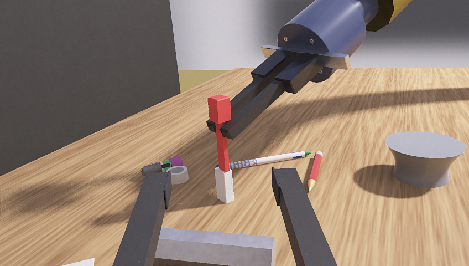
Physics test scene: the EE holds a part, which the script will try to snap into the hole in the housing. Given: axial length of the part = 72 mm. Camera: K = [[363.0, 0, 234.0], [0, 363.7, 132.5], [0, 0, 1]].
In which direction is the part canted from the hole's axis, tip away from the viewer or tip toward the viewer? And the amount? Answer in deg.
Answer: 2 deg away

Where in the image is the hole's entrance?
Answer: (223, 169)

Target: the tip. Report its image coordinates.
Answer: (224, 169)

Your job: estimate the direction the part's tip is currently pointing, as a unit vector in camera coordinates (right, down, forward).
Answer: [0.06, 0.93, 0.37]

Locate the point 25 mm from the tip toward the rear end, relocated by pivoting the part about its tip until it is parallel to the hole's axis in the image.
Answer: (222, 145)

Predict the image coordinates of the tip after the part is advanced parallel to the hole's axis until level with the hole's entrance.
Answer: (224, 170)

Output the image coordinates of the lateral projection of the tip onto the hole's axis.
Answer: (223, 168)
